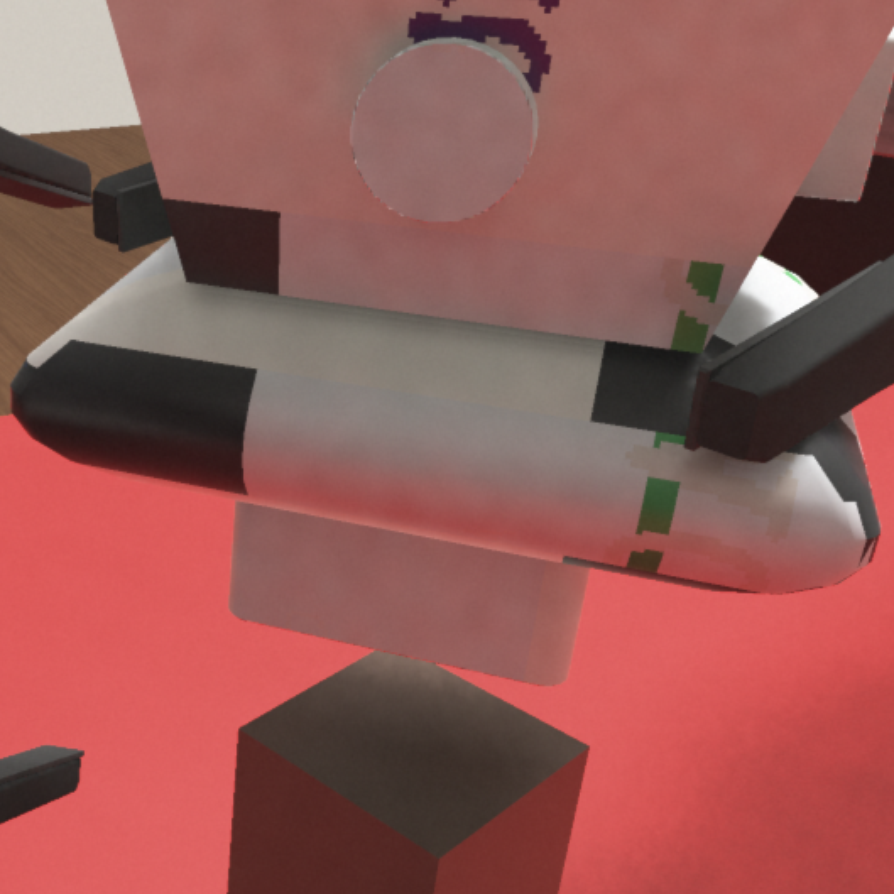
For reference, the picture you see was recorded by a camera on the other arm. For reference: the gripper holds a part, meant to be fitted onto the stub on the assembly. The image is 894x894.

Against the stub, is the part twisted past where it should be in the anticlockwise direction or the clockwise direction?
anticlockwise
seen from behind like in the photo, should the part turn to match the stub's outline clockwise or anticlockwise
clockwise
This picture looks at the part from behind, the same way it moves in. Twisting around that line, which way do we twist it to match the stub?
Clockwise.
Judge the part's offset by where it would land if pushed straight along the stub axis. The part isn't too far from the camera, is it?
Yes, it is.
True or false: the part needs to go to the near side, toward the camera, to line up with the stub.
True
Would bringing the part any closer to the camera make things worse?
No
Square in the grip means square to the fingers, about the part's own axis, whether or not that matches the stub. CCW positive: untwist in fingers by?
-27°
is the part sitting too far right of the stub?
no
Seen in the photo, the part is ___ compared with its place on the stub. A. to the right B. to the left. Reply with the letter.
B
